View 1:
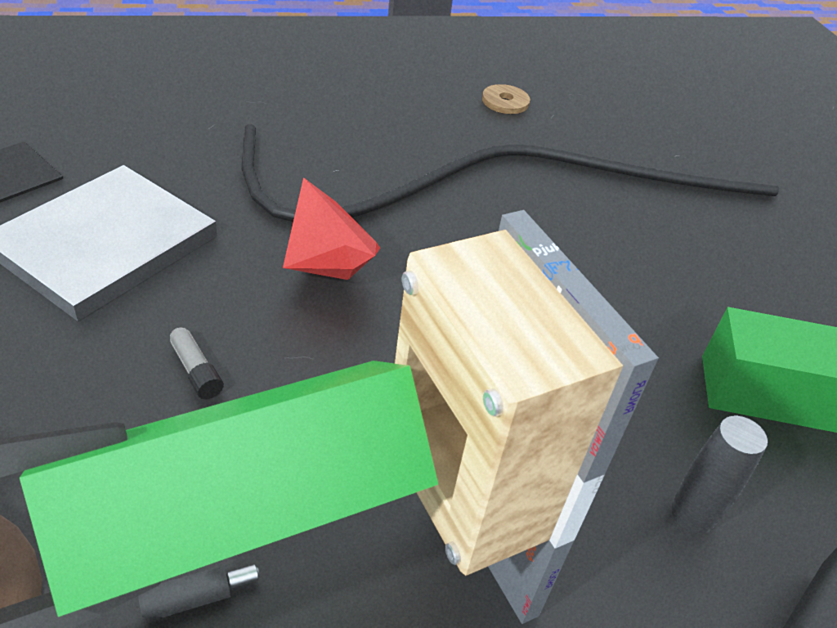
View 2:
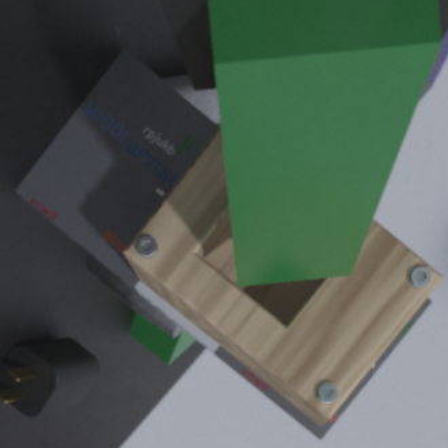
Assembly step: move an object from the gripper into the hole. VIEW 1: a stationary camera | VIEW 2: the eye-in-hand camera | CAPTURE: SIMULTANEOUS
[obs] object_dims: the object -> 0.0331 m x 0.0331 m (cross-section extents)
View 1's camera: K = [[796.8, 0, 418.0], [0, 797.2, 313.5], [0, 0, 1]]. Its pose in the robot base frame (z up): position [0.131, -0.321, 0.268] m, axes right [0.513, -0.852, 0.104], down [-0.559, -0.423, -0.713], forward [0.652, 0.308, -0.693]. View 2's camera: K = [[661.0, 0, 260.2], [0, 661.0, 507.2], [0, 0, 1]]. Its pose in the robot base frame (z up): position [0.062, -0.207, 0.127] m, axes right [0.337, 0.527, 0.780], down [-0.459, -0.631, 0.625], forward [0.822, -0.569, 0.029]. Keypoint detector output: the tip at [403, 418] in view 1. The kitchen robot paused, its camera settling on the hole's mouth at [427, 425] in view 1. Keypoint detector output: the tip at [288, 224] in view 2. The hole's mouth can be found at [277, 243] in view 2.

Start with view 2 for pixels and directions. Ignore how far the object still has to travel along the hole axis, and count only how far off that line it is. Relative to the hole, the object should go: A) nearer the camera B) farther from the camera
A
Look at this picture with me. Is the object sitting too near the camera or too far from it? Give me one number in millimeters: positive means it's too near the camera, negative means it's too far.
-3.7 mm
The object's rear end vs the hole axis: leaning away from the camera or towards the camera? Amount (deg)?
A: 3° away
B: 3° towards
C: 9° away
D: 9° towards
A
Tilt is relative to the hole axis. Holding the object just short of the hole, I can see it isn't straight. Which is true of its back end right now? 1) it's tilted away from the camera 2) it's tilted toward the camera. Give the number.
1
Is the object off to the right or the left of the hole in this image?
The right
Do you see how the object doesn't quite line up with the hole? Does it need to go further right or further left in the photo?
It needs to go further left.
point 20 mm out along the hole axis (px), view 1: [363, 447]
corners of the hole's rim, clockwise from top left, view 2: [268, 159], [359, 233], [286, 325], [195, 252]
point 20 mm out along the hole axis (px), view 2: [279, 216]
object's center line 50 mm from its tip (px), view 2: [298, 124]
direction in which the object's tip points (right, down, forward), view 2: [0.00, 0.00, 1.00]
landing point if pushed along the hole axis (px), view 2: [288, 231]
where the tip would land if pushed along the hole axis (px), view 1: [420, 413]
